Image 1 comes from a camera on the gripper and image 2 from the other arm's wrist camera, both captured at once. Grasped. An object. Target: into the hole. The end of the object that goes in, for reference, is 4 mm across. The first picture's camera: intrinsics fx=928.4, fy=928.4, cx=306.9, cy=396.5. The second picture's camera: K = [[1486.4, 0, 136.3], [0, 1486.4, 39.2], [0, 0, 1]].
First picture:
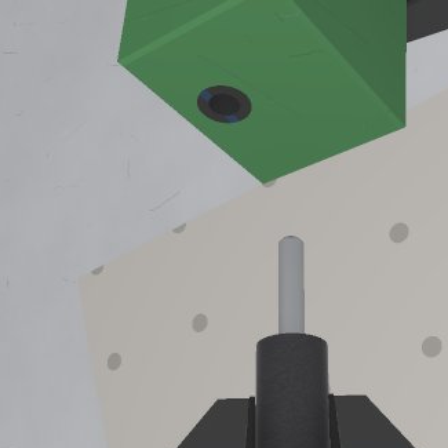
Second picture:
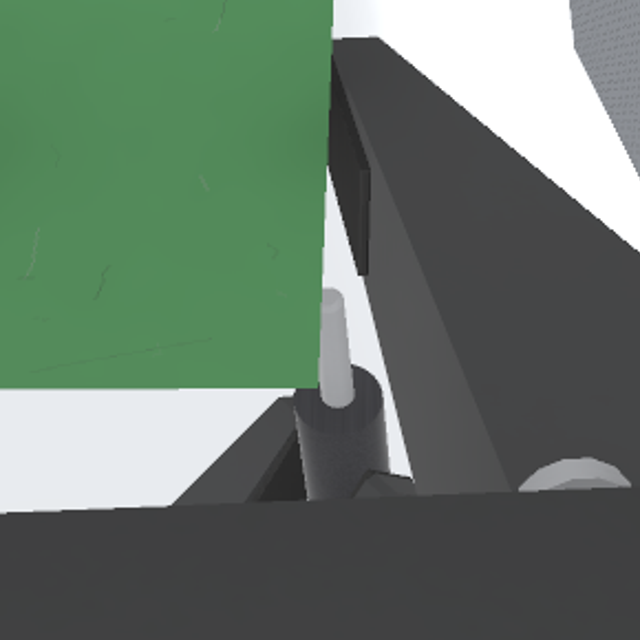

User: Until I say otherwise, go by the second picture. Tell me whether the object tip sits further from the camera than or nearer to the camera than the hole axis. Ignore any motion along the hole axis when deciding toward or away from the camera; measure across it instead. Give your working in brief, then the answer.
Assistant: The second picture: leading end at (326,296), hole at (136,254)
The first picture: leading end at (291,240), hole at (224,104)
Let g be the gap along the axis, d the offset away from the second picture's camera, and s the offset to the right in the second picture
s ≈ 21.2 mm
In the second picture it looks 6.2 mm out along the axis: 0.7 g - 0.71 d + 0.06 s = 6.2
In the first picture it looks 18.9 mm out along the axis: 0.77 g + 0.45 d + 0.46 s = 18.9
Solving: g = 10.1 mm, d = 3.0 mm
=> Further

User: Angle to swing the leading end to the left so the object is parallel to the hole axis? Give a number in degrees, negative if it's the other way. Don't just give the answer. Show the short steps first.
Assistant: Leading end at (326,296)
30 mm back along its center line: (345,458)
If it were straight, that would be at (319,460)
The difference has a component of 26.3 px to the right
At about 7.92 px/mm, that's 26.3 / 7.92 = 3.3 mm
Its tail end leans asin(3.3 / 30) = 6° that way, so its leading end points to the left
=> -6
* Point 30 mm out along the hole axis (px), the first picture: (205,286)
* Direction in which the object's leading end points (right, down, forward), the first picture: [-0.01, -0.95, 0.31]
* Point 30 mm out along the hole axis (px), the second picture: (148,428)
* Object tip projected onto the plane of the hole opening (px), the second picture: (328,233)
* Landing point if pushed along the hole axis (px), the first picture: (294,186)
